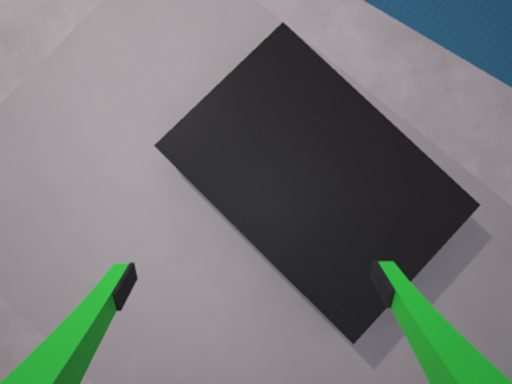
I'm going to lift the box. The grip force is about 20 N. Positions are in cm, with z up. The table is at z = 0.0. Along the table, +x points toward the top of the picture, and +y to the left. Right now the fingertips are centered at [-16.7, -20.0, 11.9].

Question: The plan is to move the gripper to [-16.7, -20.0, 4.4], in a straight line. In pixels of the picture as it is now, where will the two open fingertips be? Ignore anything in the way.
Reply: [184, 249] and [322, 248]

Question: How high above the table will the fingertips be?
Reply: 4.4 cm

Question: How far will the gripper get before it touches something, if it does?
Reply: All the way
